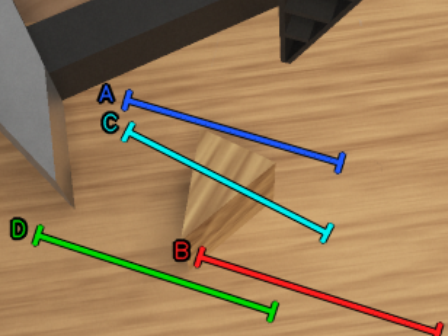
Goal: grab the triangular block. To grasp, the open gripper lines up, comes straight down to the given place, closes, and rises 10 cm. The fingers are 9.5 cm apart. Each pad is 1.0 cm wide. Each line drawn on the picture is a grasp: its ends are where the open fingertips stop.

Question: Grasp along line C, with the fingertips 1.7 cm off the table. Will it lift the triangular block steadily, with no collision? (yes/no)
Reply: yes
